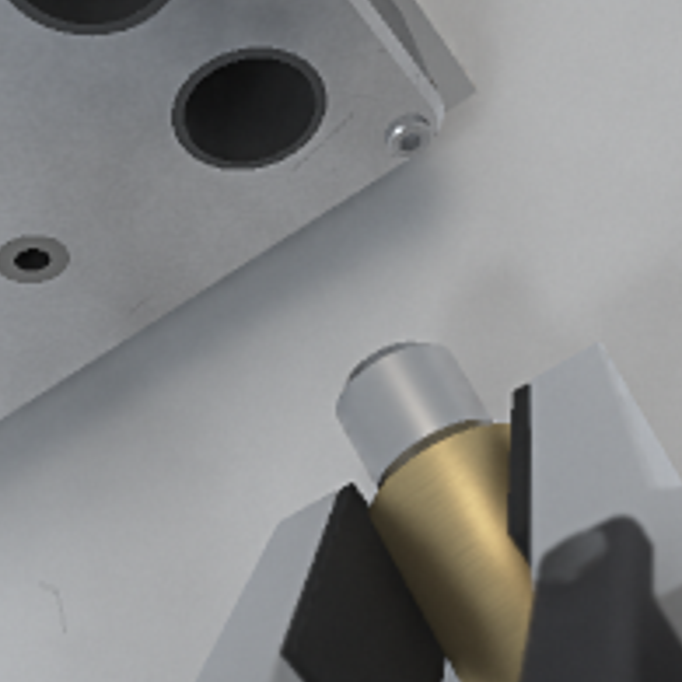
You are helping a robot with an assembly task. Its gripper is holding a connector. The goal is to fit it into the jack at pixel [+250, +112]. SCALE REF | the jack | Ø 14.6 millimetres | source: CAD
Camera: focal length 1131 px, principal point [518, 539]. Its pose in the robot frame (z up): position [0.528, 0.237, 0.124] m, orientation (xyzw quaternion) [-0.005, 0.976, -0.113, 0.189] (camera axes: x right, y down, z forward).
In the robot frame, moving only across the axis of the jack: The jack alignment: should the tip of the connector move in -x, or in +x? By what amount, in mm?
0.5 mm +x

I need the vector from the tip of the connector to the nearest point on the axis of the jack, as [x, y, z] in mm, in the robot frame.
[0.5, 0.2, 9.6]

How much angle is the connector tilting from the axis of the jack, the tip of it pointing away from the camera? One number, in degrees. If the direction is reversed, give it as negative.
-3

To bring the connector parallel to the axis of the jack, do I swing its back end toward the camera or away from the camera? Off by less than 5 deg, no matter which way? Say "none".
none

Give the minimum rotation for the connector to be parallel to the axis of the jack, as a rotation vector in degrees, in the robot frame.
[5, 2, -7]

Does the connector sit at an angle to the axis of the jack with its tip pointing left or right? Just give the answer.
Left

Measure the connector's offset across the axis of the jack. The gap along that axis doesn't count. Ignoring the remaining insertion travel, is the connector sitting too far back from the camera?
Yes.

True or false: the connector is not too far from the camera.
False

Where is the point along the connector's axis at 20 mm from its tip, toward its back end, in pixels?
[475, 525]

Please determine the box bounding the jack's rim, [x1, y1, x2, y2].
[183, 57, 315, 161]

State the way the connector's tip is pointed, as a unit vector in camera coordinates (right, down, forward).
[-0.49, -0.82, 0.30]

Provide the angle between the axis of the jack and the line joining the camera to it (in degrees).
45

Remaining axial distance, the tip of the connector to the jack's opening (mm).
31.1 mm

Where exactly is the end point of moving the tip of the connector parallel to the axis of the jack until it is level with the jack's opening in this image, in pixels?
[302, 155]
